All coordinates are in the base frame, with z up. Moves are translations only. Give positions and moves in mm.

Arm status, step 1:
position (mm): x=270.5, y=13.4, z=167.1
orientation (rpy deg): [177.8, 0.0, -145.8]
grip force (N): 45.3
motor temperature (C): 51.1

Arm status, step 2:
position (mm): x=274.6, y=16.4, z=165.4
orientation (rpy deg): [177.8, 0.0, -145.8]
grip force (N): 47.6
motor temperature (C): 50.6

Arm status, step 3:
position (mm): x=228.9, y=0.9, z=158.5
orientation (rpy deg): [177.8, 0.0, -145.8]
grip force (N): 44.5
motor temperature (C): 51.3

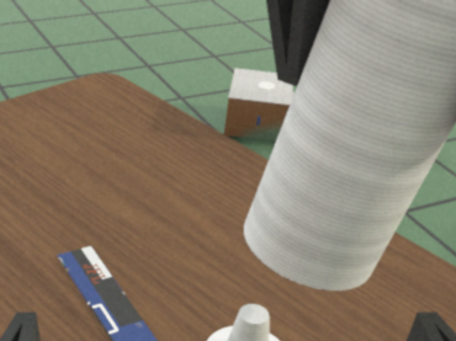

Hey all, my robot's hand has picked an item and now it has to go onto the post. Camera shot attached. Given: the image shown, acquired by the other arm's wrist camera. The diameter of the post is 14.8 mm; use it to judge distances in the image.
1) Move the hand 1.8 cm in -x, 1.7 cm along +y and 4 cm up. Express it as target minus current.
x=-18.0, y=17.0, z=40.0

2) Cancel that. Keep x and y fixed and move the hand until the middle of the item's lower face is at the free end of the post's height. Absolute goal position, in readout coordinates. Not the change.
x=228.9, y=0.9, z=148.7

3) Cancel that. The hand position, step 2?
x=274.6, y=16.4, z=165.4

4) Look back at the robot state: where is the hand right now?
x=228.9, y=0.9, z=158.5
